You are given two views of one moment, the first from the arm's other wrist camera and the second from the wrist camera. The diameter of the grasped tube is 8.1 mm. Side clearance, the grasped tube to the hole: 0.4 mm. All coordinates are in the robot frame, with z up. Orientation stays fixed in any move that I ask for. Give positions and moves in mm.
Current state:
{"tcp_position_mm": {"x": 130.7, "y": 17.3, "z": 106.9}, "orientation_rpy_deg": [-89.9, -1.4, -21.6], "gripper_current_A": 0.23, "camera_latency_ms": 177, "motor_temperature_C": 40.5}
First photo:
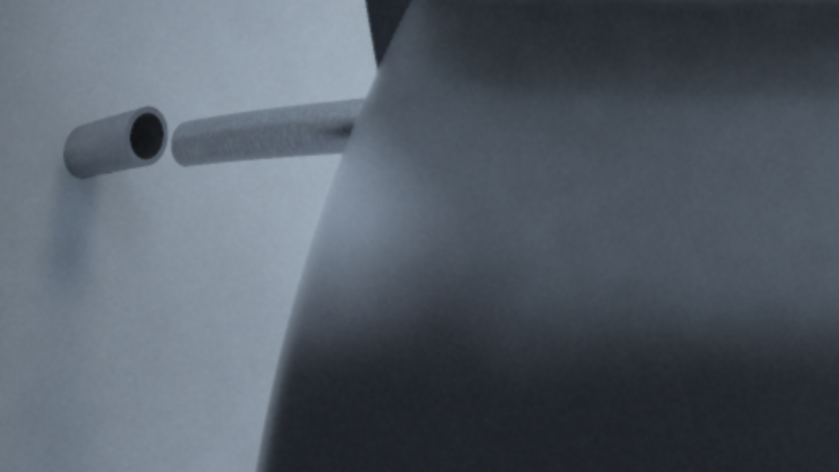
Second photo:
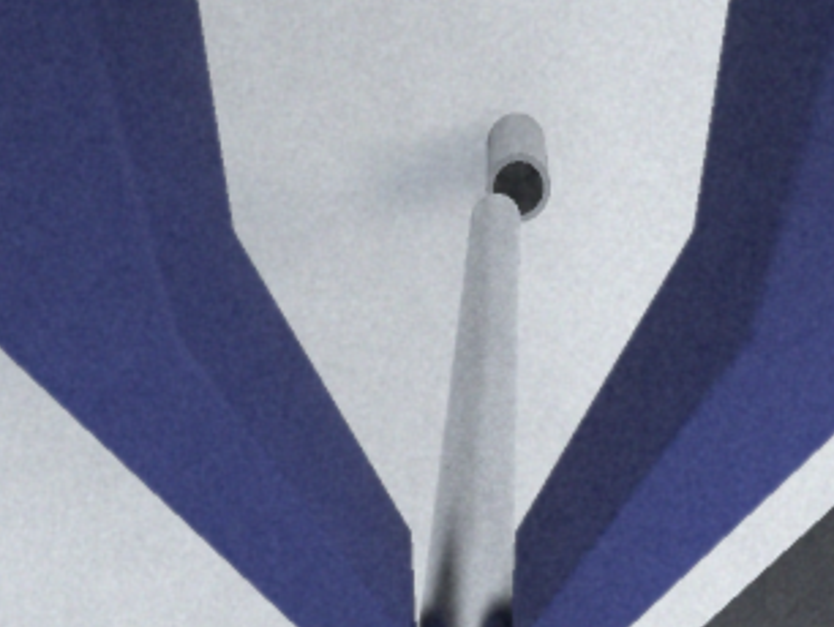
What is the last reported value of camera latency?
177 ms
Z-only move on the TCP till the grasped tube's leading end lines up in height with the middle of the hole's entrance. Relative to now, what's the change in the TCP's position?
{"x": 0.0, "y": 0.0, "z": -16.1}
